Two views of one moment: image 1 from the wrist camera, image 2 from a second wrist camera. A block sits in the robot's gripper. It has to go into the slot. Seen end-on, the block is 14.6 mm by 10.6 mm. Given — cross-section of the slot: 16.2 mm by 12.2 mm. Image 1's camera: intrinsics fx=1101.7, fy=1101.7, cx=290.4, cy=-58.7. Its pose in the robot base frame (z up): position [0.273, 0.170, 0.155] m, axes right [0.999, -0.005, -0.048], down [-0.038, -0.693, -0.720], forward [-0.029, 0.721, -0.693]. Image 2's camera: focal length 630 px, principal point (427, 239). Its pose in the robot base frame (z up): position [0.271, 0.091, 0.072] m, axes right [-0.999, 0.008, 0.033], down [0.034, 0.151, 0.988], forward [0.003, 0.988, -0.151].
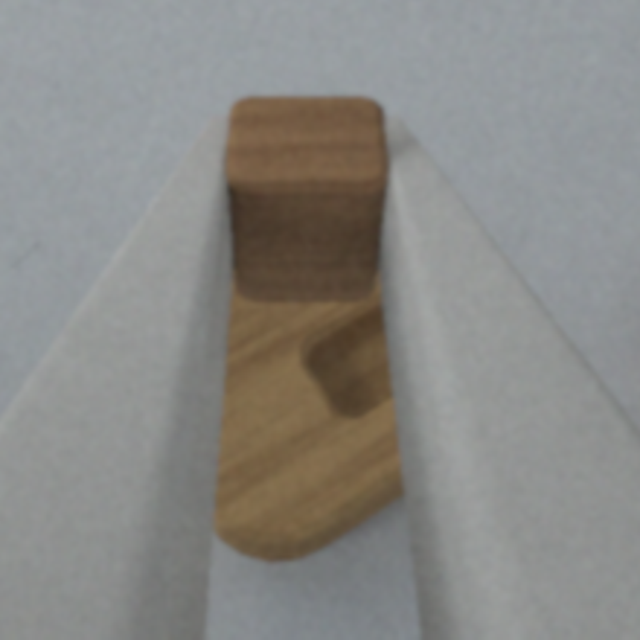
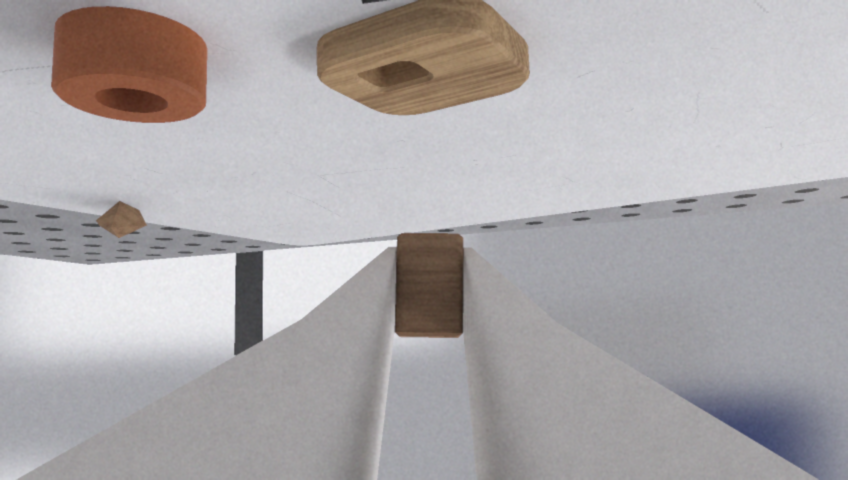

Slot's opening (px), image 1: (371, 354)
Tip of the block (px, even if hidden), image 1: (305, 258)
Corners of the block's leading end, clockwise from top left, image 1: (244, 220), (364, 220), (368, 298), (242, 298)
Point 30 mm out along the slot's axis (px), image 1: (372, 238)
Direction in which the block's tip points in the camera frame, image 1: [0.00, 0.70, 0.72]
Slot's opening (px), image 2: (393, 77)
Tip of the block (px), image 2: (430, 236)
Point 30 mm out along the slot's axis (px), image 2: (396, 195)
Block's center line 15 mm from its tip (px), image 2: (429, 303)
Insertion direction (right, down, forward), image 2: [-0.03, -0.99, 0.15]
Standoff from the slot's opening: 42.0 mm
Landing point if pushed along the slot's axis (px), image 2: (424, 60)
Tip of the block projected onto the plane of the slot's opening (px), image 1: (317, 424)
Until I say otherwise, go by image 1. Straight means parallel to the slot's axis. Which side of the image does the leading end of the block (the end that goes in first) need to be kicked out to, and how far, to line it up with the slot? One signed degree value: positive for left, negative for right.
-3°
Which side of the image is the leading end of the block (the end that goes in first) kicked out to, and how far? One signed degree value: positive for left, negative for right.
3°
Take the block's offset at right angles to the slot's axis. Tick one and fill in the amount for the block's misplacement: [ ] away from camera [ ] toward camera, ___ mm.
Toward camera, 9.4 mm
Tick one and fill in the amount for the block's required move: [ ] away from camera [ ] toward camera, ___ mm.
Away from camera, 9.4 mm
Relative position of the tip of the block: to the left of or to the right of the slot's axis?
Left
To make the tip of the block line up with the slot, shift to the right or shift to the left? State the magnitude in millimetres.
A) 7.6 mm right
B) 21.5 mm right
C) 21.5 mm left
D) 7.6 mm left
A
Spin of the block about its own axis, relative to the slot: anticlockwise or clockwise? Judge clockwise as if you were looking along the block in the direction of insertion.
Clockwise
